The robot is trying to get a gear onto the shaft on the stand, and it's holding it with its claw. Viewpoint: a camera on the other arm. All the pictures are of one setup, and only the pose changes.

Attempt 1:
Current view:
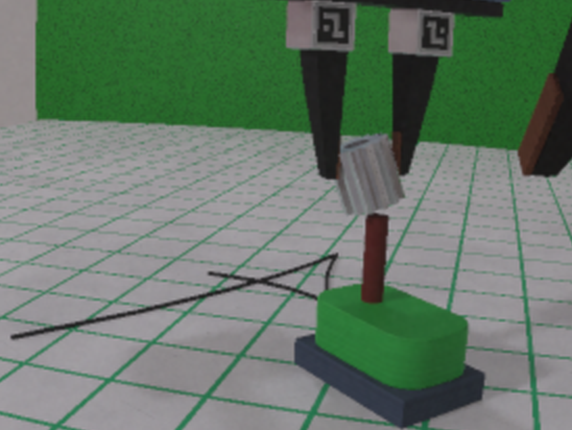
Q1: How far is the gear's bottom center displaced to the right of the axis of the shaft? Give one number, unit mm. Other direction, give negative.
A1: -1.4
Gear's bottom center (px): (374, 203)
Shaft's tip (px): (377, 215)
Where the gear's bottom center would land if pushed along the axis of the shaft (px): (373, 214)

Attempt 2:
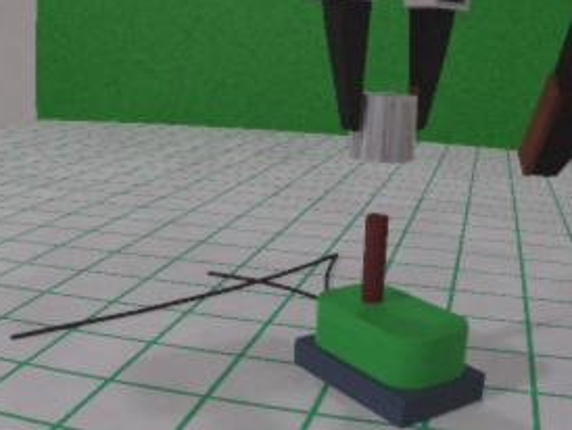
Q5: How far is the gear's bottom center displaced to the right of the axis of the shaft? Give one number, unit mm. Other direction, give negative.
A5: 0.0
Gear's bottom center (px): (381, 158)
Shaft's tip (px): (377, 215)
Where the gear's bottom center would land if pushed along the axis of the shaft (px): (377, 215)

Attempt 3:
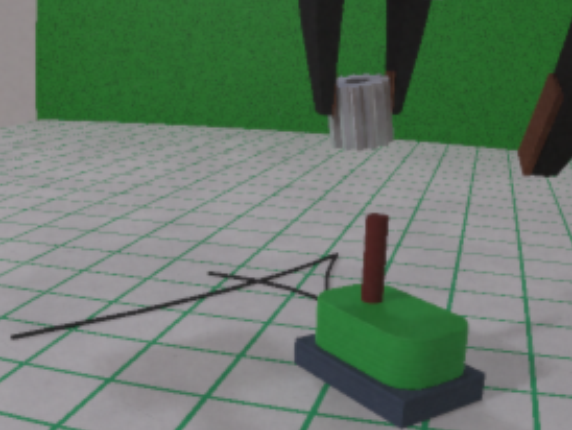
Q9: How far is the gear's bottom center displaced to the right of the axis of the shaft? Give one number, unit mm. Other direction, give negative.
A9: -7.3
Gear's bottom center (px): (362, 141)
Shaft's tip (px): (377, 215)
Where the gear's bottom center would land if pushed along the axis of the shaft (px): (358, 209)

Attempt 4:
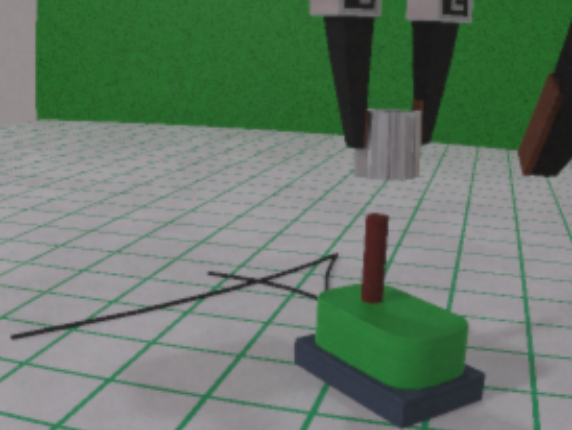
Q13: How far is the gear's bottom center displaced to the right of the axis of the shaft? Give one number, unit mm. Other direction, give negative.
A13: +2.4
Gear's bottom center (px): (386, 175)
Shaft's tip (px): (377, 215)
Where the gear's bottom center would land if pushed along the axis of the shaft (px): (383, 218)

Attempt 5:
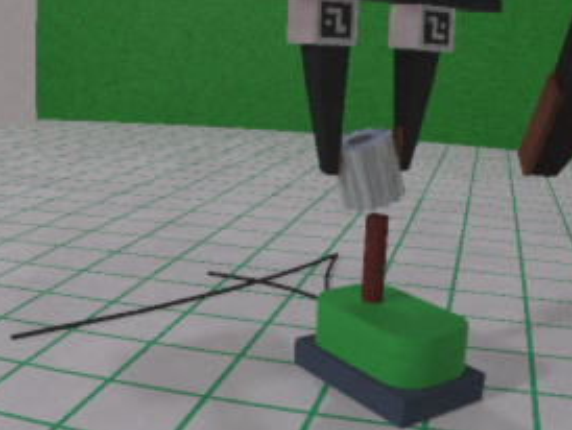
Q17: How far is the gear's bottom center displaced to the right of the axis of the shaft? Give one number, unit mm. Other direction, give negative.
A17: -1.6
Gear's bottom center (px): (374, 198)
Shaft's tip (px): (377, 215)
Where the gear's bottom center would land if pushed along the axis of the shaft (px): (373, 214)

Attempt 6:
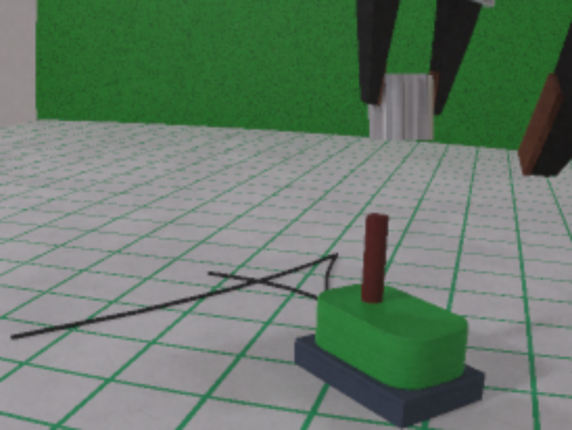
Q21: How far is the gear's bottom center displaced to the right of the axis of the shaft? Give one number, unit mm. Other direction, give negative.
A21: +7.0
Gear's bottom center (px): (401, 139)
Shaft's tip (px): (377, 215)
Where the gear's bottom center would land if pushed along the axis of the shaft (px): (396, 214)
